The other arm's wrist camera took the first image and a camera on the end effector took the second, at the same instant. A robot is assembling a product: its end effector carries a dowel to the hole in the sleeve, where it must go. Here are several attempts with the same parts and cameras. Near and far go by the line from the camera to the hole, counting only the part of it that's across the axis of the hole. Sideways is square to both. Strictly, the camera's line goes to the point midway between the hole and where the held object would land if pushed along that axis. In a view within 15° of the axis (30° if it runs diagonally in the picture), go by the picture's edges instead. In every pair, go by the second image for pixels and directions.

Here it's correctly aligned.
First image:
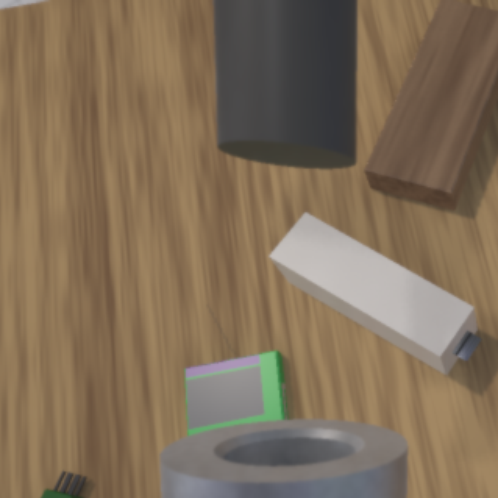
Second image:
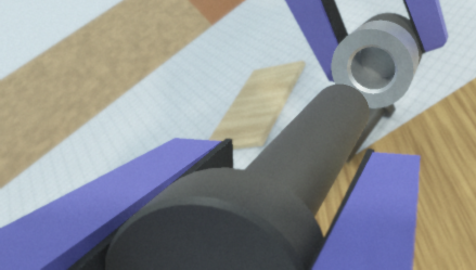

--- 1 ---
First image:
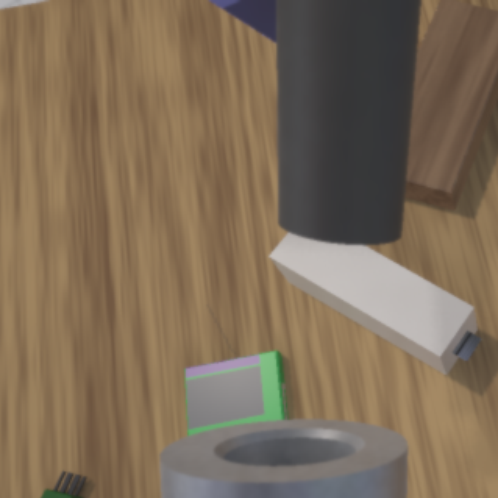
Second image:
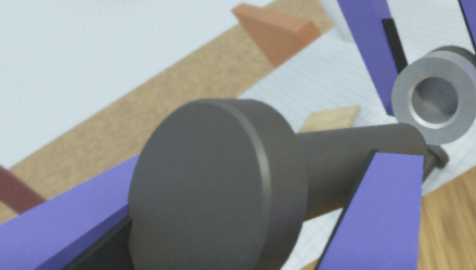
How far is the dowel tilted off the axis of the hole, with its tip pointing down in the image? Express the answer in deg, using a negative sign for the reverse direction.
+14

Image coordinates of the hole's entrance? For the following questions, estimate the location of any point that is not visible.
(434, 101)

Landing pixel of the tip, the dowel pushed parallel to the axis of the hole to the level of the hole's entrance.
(426, 120)

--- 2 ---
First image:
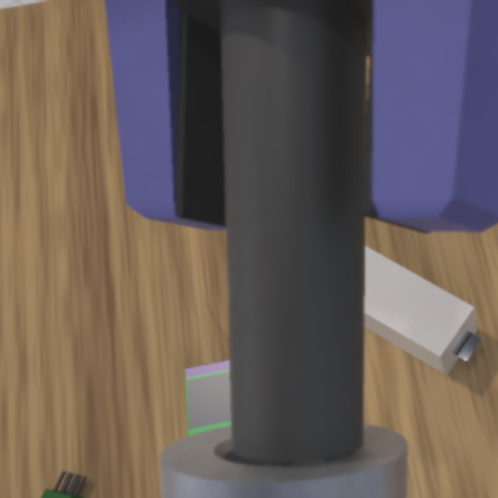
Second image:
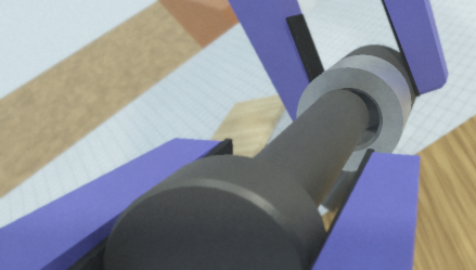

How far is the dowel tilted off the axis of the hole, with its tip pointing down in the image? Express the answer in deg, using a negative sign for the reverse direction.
0

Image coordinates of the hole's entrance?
(349, 120)

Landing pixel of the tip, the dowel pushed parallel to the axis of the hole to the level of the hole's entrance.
(341, 116)

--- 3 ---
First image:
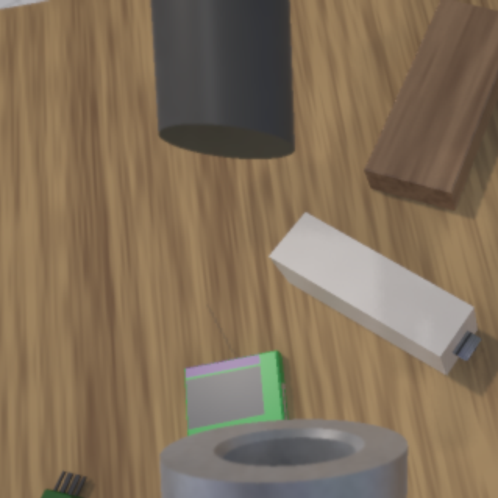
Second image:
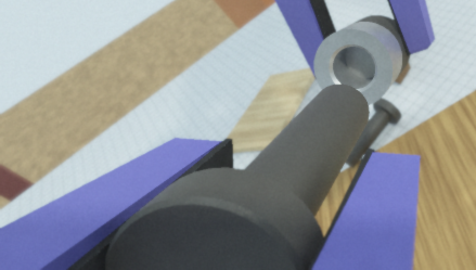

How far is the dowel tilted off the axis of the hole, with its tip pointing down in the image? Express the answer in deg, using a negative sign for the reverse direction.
-2

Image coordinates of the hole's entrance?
(353, 68)

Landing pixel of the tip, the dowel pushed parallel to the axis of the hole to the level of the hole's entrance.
(380, 70)

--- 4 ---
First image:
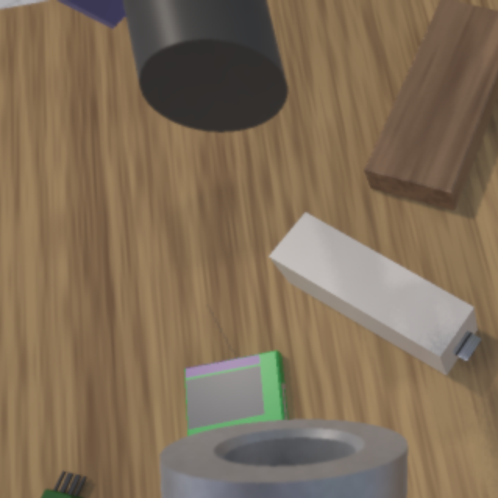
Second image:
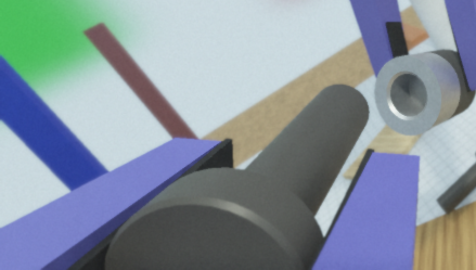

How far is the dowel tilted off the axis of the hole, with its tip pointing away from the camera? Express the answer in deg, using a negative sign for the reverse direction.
+19

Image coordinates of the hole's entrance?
(406, 95)

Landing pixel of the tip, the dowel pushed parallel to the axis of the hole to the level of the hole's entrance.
(422, 86)

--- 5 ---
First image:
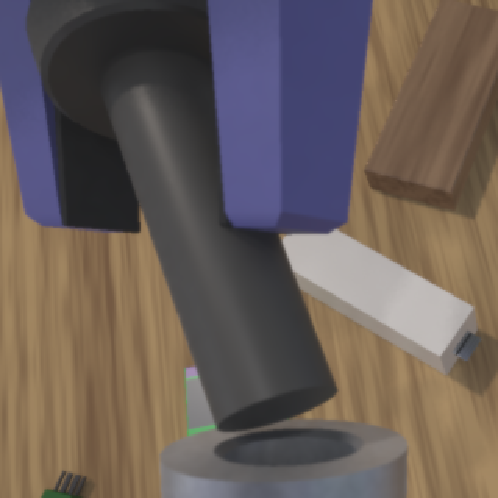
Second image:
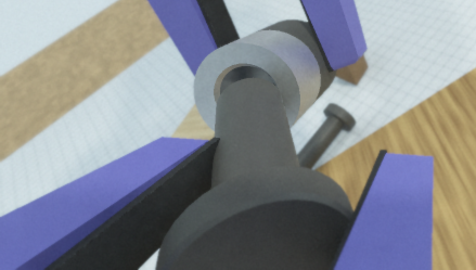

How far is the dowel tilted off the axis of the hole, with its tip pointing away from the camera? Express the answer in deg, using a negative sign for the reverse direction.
+22

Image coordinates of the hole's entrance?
(246, 95)

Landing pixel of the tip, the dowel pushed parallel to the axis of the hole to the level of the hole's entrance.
(258, 99)
